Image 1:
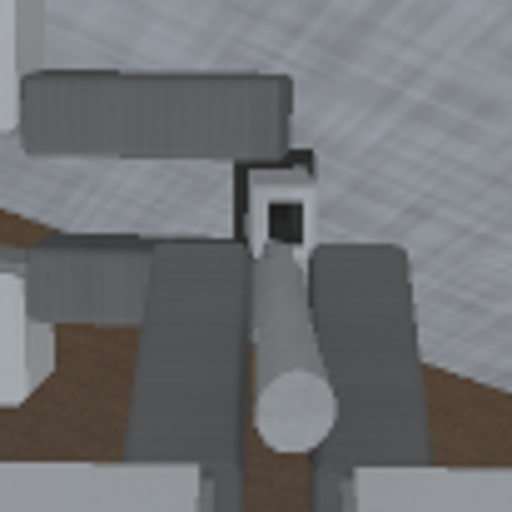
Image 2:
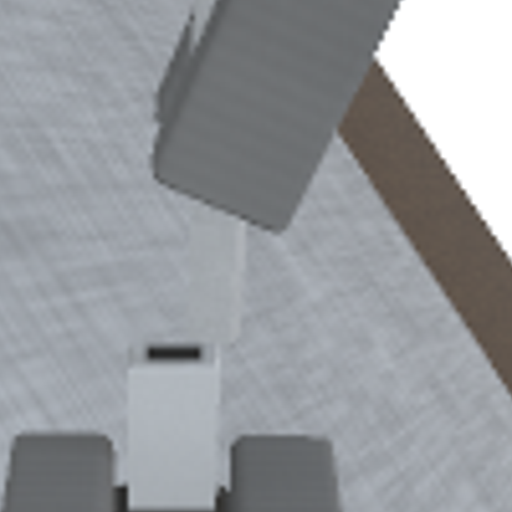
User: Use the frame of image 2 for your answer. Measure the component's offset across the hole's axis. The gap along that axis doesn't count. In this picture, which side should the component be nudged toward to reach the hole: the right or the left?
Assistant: It should be nudged toward the left.
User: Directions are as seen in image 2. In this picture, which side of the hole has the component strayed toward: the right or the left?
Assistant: It has strayed toward the right.
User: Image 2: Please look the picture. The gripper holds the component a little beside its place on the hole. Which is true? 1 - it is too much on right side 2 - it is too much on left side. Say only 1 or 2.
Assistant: 1
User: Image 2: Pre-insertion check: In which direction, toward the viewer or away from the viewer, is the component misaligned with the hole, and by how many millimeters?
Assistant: Toward the viewer, 1.6 mm
